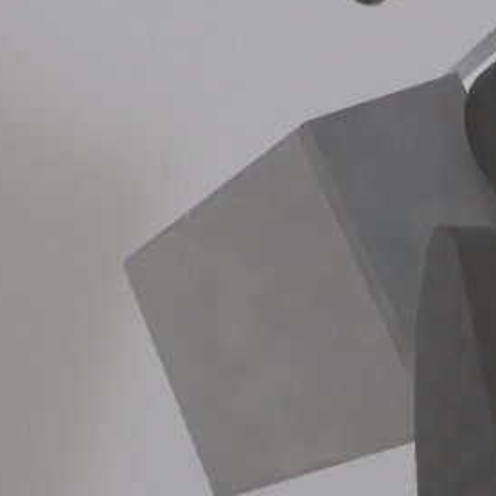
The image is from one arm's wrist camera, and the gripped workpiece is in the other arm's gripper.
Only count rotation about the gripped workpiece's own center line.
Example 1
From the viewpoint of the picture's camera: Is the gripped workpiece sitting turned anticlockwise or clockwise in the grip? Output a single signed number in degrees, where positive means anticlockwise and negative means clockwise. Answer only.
-6
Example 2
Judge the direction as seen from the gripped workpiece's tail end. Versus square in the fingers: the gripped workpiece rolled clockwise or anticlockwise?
Anticlockwise
